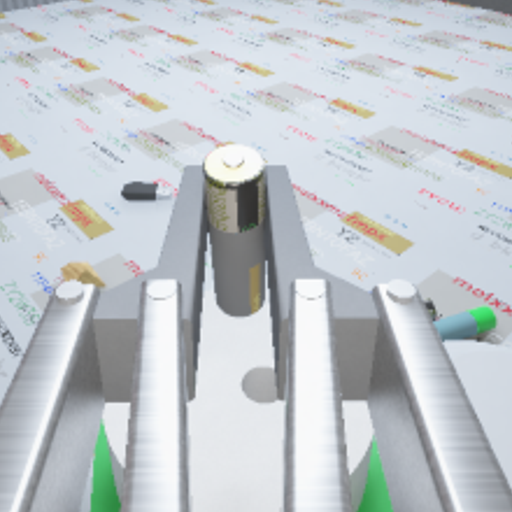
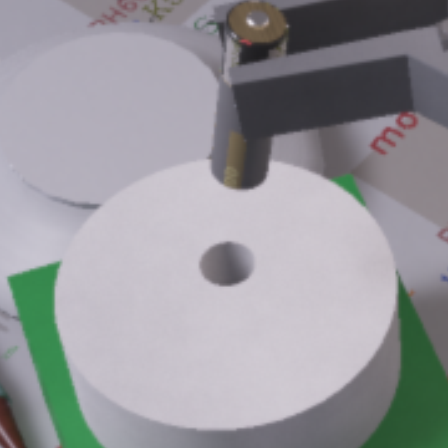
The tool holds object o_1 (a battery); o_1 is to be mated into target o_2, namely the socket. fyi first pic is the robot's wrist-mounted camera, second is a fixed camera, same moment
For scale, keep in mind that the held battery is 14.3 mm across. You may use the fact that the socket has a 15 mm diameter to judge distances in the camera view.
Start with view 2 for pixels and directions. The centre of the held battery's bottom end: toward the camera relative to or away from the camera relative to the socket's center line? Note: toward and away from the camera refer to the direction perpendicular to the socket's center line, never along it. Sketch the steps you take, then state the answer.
View 2: tip at (239, 169), socket at (227, 263)
View 1: tip at (240, 297), socket at (263, 384)
Let g be the gap along the axis, d the offset away from view 2's camera, and s the offset to the right in view 2
s ≈ 6.7 mm
In view 2 it looks 22.4 mm out along the axis: 0.63 g + 0.78 d - 0.01 s = 22.4
In view 1 it looks -7.1 mm across the axis (right is positive): 1.0 d + 0.01 s = -7.1
Solving: g = 44.5 mm, d = -7.2 mm
=> toward

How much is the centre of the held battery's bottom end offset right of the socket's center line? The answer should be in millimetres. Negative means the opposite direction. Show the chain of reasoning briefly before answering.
Tip at (239, 169), socket at (227, 263)
Gap along the axis ≈ 44.4 mm
Pushed straight in, it lands at (255, 281)
Its miss has a component of 25.2 px right
Scale that way ≈ 3.78 px/mm
Offset = 25.2 / 3.78 = 6.7 mm
=> +6.7
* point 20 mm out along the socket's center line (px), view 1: (264, 341)
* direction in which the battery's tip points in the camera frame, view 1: [0.03, 0.77, 0.64]
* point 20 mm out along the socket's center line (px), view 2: (219, 214)
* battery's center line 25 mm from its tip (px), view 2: (247, 98)
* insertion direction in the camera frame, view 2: [0.00, 0.50, 0.87]
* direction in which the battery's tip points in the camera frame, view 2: [-0.18, 0.50, 0.84]
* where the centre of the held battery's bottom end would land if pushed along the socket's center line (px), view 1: (241, 400)
